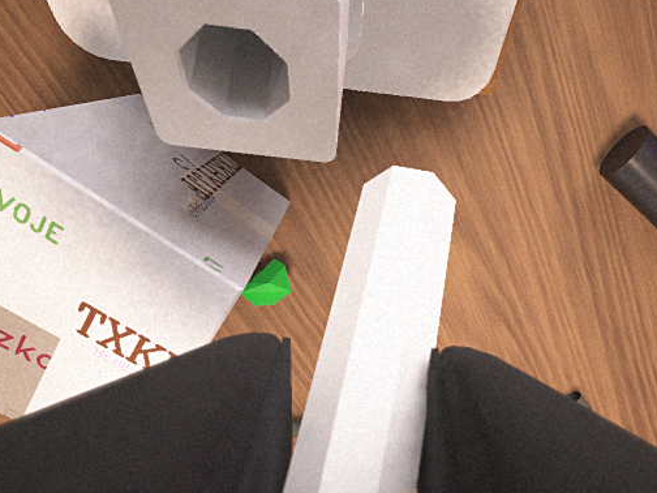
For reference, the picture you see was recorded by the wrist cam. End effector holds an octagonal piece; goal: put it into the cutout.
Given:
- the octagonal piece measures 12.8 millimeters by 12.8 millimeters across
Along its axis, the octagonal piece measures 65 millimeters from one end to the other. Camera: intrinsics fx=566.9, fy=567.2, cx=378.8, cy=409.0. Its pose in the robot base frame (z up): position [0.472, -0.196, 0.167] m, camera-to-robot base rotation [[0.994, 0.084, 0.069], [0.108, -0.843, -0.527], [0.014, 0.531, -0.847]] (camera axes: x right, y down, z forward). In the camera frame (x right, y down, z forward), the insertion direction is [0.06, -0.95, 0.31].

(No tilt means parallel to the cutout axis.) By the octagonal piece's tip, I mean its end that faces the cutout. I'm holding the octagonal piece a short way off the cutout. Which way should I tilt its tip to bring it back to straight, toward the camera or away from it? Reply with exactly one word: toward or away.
toward
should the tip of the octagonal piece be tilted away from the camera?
no
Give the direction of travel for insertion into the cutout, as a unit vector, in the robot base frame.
[0.00, 0.64, -0.77]
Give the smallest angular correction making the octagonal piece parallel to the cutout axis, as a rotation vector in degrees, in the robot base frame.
[11, 5, 4]
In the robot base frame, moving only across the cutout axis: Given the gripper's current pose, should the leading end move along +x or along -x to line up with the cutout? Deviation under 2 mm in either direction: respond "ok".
-x
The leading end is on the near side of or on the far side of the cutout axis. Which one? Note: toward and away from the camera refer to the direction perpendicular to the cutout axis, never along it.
far side
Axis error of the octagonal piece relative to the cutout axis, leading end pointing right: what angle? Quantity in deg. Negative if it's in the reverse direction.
+8
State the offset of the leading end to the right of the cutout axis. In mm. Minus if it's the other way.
+24.4
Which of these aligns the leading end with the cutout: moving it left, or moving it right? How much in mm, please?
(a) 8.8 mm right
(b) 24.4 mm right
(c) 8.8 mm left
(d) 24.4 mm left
d
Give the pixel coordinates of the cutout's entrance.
[236, 79]
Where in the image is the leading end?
[407, 207]
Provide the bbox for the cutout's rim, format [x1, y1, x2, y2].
[179, 27, 289, 121]
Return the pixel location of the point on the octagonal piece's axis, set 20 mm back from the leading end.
[385, 317]
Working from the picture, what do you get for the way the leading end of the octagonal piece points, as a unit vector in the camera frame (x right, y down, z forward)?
[0.16, -0.86, 0.49]
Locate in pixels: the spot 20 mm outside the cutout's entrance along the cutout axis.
[212, 210]
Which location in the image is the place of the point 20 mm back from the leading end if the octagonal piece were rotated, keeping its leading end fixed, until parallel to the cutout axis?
[400, 336]
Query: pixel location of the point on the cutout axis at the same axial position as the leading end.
[226, 135]
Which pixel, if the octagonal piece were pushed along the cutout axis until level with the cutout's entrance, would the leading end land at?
[410, 156]
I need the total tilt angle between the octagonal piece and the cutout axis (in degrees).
13
